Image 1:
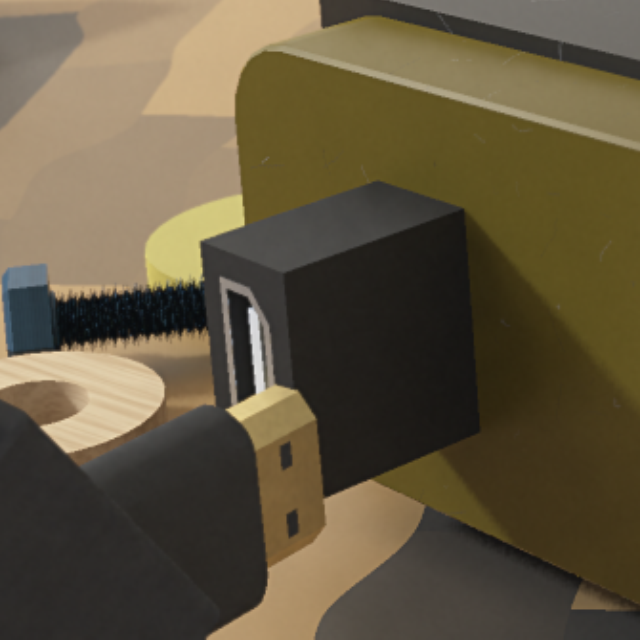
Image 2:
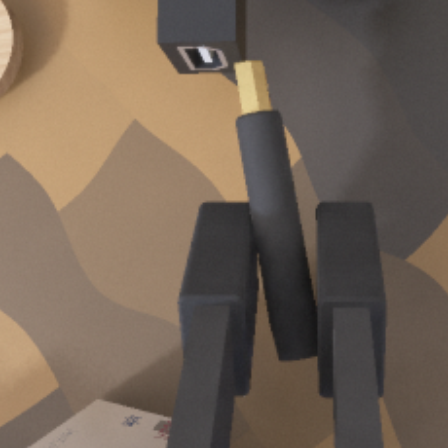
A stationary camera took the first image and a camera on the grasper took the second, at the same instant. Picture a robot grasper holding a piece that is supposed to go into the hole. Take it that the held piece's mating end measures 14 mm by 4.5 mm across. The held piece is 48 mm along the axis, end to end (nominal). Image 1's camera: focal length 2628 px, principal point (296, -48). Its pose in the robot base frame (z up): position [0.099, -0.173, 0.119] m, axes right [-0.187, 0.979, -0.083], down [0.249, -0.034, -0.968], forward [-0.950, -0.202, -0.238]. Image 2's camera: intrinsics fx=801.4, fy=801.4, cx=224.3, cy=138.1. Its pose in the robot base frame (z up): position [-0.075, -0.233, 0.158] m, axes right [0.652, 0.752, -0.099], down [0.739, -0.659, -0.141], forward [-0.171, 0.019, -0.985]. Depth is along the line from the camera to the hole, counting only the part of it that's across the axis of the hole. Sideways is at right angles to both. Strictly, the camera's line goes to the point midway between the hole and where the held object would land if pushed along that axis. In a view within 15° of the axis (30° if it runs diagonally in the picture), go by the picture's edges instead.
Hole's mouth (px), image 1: (251, 372)
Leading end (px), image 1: (303, 465)
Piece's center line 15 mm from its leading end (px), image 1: (180, 532)
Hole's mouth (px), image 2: (204, 58)
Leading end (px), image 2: (250, 69)
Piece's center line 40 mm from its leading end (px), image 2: (291, 302)
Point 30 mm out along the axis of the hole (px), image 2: (203, 241)
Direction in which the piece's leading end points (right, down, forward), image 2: [-0.16, -0.97, 0.16]
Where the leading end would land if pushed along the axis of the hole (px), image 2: (250, 66)
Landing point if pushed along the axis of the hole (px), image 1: (308, 463)

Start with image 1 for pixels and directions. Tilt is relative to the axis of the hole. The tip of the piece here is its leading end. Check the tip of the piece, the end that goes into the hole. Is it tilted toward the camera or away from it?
Away from it

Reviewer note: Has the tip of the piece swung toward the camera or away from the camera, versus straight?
The tip has swung 9° away from the camera.

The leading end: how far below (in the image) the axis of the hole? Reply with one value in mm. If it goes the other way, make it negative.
+9.0

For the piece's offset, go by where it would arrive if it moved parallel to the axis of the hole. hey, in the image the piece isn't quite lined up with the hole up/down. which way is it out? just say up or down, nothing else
down

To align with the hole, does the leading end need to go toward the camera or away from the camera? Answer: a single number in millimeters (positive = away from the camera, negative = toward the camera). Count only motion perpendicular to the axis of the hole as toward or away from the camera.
+3.4

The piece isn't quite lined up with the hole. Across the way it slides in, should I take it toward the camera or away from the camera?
away

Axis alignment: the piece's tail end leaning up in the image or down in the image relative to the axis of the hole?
Down

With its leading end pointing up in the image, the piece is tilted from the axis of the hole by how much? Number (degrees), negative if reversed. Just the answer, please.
+4

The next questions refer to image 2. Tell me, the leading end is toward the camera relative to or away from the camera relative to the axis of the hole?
Away
